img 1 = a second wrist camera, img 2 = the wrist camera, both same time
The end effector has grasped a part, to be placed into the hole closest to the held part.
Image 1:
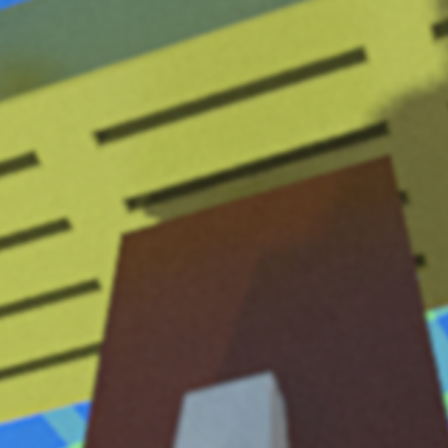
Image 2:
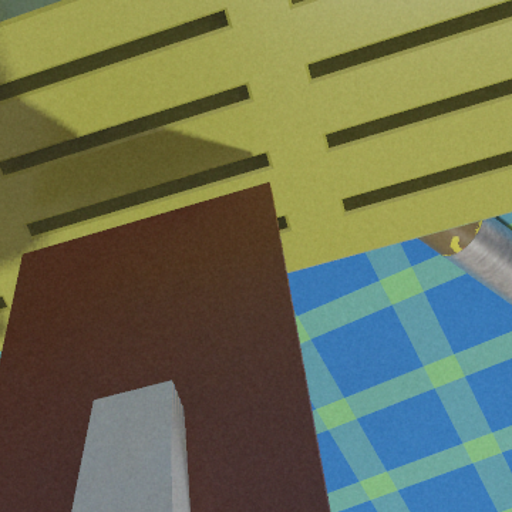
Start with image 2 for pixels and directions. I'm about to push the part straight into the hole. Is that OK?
Yes. It's lined up and straight, so slide it straight in.
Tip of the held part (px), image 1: [253, 198]
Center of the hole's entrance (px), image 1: [253, 169]
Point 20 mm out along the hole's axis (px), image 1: [253, 228]
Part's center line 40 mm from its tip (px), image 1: [254, 342]
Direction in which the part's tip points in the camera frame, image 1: [0.03, -0.58, 0.81]
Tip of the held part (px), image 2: [144, 223]
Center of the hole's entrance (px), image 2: [145, 197]
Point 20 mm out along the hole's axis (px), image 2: [143, 252]
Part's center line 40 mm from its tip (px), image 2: [140, 356]
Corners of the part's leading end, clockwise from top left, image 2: [22, 253], [269, 181], [272, 191], [26, 262]
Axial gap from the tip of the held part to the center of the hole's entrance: 10.1 mm
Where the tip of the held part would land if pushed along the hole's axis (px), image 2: [144, 196]
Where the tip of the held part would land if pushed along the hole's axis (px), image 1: [253, 170]

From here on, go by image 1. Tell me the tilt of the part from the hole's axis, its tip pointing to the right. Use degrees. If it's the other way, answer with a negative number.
0
